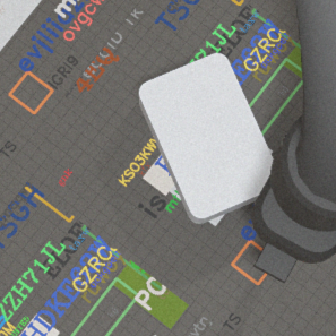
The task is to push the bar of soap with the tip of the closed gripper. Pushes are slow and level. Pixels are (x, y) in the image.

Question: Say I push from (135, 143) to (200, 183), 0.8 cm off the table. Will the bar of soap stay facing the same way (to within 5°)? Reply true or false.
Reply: false
